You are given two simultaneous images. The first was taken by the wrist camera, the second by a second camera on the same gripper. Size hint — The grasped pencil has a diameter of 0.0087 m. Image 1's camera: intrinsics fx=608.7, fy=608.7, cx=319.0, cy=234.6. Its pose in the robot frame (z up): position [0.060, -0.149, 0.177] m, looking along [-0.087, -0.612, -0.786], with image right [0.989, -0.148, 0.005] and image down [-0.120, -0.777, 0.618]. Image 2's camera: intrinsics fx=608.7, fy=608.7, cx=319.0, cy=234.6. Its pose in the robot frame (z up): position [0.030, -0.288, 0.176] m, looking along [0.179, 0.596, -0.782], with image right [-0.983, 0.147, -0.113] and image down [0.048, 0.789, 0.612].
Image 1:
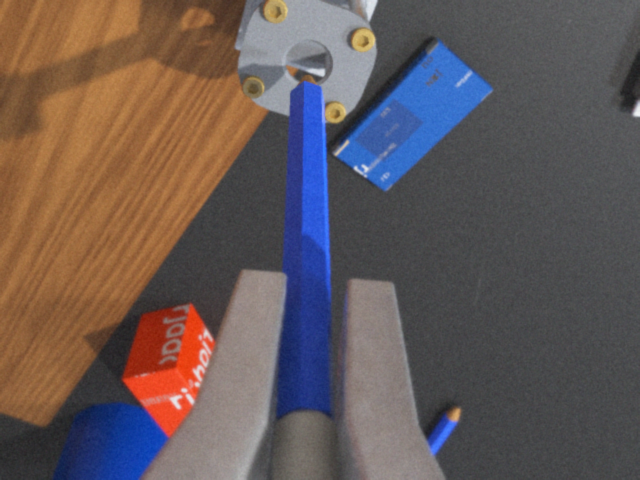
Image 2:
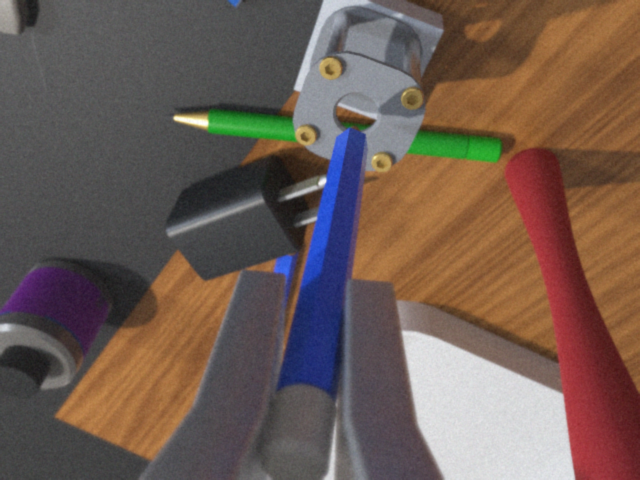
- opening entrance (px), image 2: (356, 114)
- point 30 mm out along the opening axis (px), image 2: (348, 172)
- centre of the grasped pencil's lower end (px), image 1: (307, 73)
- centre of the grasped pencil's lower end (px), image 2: (355, 126)
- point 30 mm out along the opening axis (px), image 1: (306, 117)
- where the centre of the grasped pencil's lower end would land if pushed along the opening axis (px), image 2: (356, 115)
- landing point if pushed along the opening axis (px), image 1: (307, 63)
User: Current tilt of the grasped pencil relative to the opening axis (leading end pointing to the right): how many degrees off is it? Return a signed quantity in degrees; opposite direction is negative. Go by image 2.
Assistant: 1
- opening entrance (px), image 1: (307, 64)
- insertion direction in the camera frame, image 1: [-0.01, -0.62, 0.79]
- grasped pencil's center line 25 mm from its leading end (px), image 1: (307, 129)
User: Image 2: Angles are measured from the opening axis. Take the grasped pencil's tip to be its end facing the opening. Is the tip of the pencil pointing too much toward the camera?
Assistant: No
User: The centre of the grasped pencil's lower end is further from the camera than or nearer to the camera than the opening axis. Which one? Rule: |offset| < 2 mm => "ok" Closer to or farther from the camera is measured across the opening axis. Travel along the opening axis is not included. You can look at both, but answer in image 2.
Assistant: ok
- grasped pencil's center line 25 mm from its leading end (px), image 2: (347, 167)
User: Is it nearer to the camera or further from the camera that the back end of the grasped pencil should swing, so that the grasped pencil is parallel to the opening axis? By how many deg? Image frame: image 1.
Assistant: 6 degrees nearer
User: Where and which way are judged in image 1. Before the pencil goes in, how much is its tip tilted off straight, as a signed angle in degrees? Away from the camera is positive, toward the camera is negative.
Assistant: -6°
